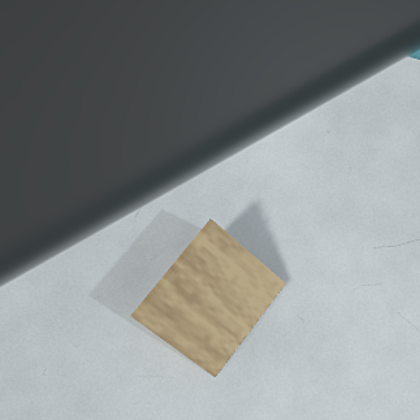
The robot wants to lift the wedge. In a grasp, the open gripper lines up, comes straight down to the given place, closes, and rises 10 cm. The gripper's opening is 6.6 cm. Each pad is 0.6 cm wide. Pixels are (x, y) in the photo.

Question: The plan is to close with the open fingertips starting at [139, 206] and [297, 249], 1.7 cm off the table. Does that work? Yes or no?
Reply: No
